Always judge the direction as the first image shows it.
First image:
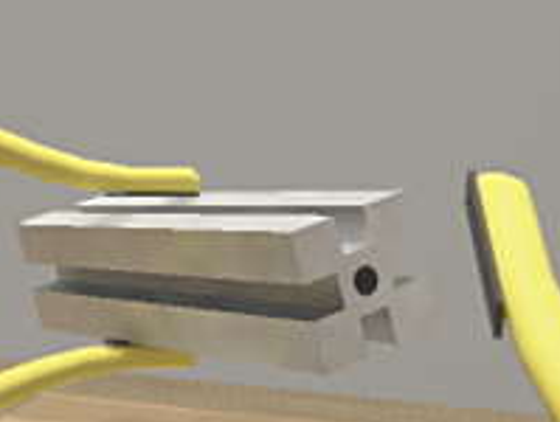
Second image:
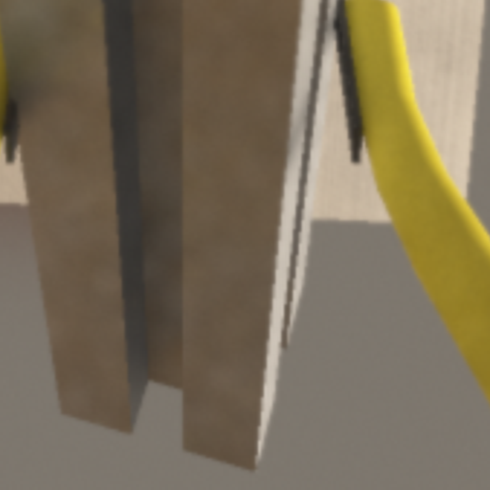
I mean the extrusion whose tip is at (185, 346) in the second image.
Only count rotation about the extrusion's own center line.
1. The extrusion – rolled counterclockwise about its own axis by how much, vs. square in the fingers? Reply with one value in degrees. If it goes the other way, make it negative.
+16

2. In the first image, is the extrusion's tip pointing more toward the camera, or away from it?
toward
